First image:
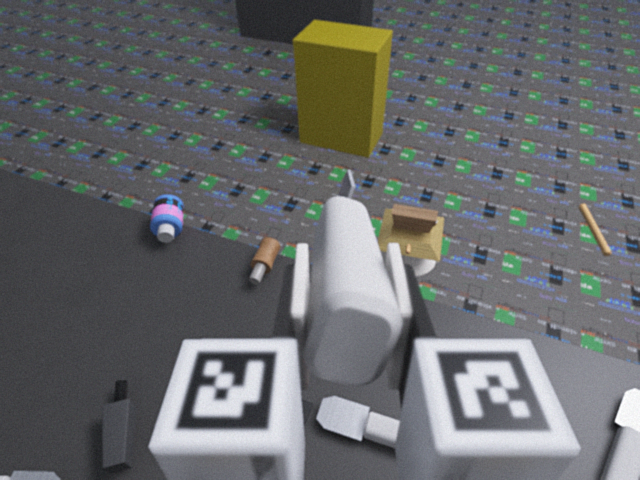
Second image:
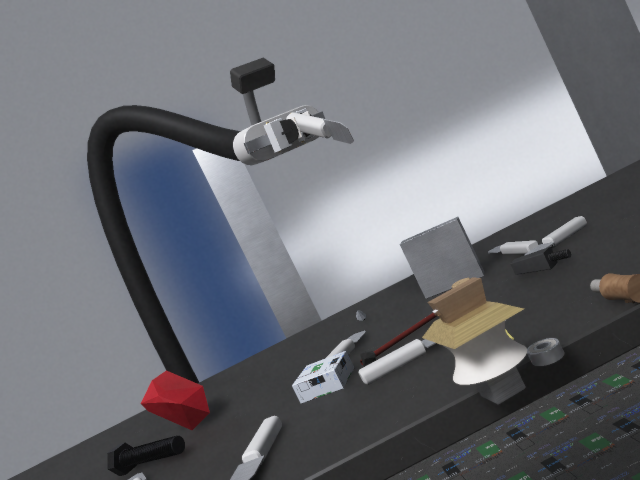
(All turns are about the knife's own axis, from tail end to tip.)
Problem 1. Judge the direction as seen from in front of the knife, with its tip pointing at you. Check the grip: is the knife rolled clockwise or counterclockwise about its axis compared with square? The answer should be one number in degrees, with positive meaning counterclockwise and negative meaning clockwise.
18
